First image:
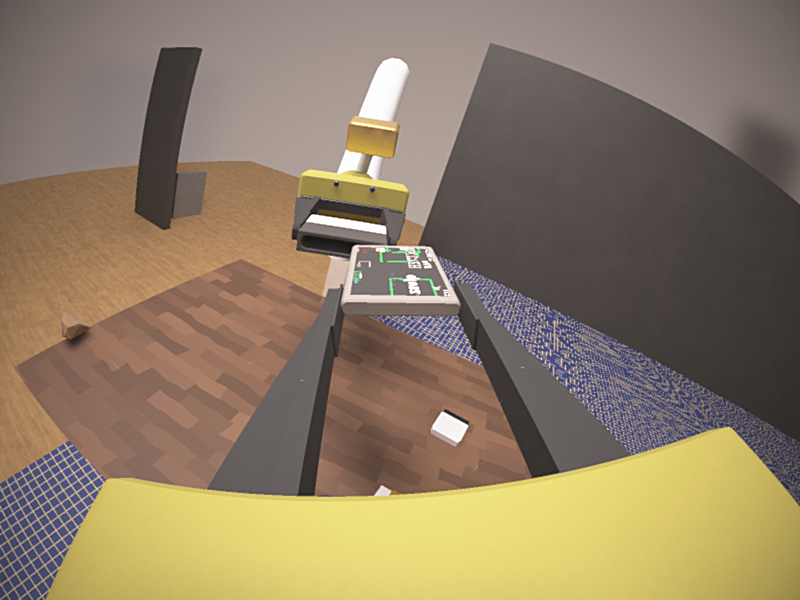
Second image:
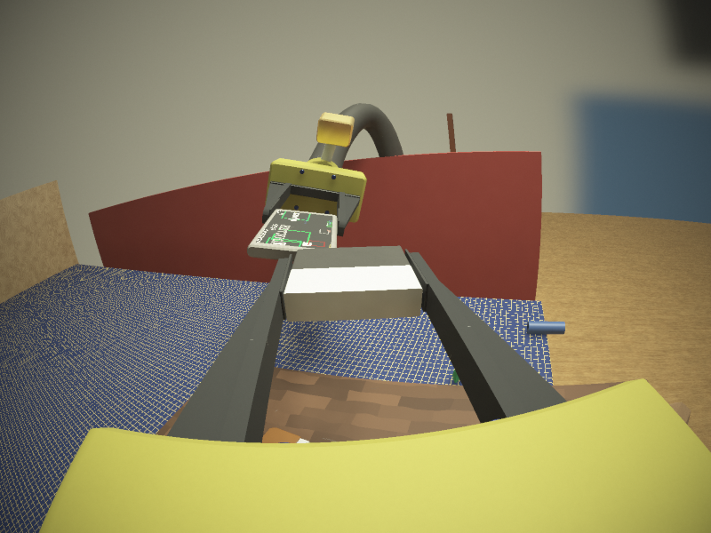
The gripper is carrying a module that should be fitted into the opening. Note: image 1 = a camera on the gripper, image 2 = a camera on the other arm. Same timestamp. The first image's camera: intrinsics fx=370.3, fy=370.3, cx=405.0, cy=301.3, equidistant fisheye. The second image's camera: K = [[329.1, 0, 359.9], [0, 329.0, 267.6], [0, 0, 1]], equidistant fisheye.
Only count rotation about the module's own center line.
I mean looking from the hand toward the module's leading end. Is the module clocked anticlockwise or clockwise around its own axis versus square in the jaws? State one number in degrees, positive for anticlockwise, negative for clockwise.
-4
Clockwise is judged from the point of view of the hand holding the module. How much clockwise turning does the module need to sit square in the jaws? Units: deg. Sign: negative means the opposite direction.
-4
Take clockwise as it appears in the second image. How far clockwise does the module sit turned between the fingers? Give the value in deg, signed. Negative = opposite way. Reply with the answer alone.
-4
